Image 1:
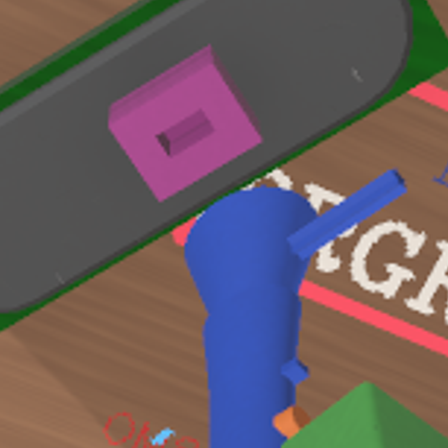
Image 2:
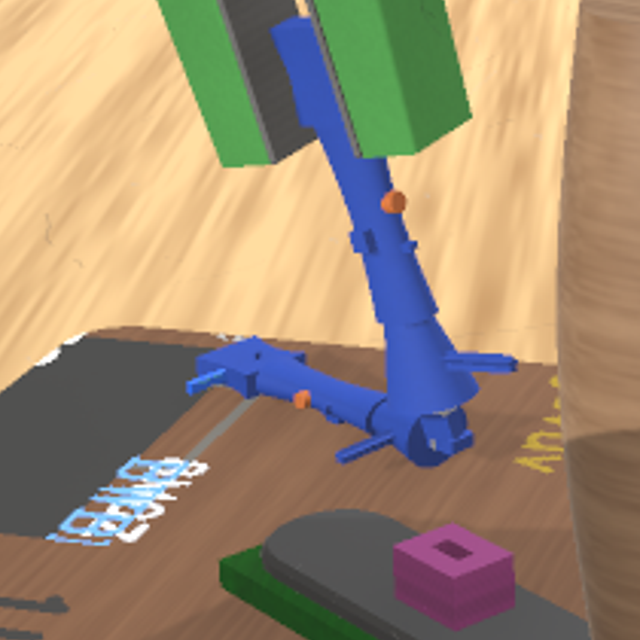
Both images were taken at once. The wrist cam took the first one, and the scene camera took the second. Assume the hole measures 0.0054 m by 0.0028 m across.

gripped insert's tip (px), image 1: (251, 204)
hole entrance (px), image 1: (185, 133)
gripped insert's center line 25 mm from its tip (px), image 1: (252, 396)
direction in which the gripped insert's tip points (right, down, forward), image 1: [0.01, -0.56, 0.83]
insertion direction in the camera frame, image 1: [-0.05, -0.34, 0.94]
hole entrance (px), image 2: (452, 549)
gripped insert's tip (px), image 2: (445, 436)
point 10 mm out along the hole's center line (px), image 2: (450, 477)
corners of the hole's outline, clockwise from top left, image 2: (430, 546), (448, 539), (475, 553), (457, 560)
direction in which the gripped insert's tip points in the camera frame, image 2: [0.26, 0.90, 0.35]
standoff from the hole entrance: 18 mm
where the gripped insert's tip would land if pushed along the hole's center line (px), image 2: (451, 570)
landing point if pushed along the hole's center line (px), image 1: (241, 141)
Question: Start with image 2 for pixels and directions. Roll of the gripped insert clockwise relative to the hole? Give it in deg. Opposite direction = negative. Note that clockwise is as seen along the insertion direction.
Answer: -9
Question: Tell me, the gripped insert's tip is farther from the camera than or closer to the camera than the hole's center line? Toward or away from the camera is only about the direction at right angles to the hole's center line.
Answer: closer
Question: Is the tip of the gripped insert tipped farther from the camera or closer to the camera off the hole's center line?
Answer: closer
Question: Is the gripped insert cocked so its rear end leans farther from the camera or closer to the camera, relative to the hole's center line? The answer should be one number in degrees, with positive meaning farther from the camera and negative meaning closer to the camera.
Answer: 2
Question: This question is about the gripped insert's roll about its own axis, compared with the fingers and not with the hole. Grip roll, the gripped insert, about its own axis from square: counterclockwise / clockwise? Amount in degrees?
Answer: clockwise, 7 deg
